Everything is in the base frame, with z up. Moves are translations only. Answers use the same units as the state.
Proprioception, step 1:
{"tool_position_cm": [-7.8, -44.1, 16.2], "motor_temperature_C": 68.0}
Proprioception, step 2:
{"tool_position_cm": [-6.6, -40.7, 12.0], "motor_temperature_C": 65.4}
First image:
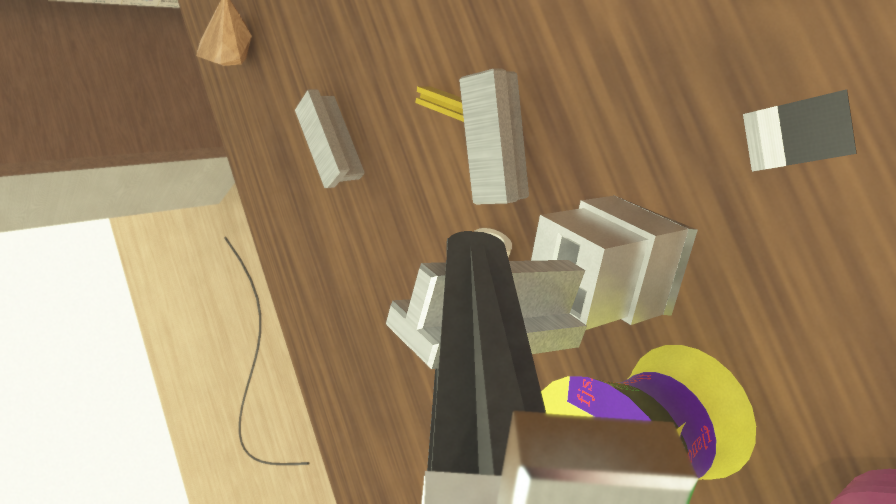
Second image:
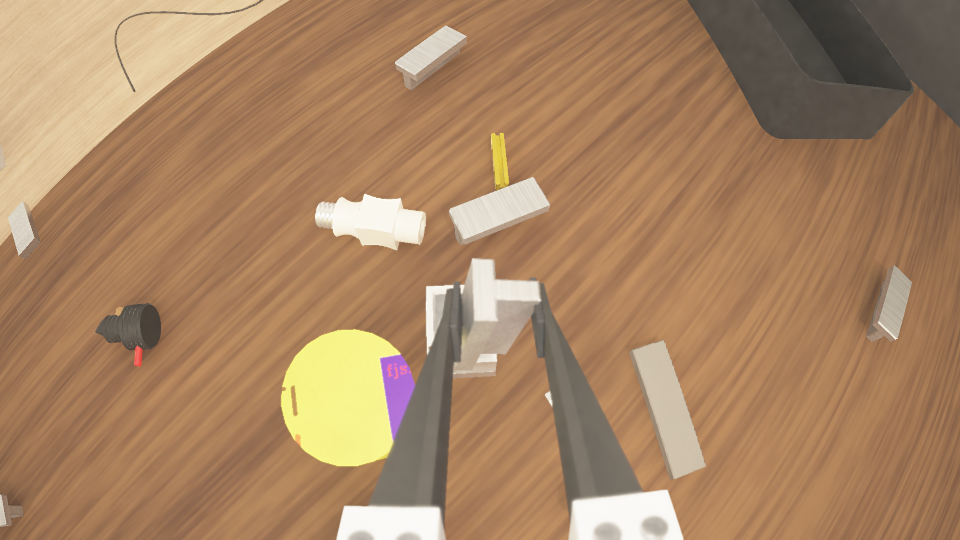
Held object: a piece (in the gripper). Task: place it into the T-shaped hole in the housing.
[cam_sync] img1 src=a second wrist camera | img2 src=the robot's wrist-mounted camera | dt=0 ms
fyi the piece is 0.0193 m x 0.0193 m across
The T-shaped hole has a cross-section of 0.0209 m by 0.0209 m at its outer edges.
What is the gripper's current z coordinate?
12.0 cm

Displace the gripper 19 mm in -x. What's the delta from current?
[-1.9, 0.0, 0.0]

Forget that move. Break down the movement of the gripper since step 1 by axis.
[1.2, 3.4, -4.2]
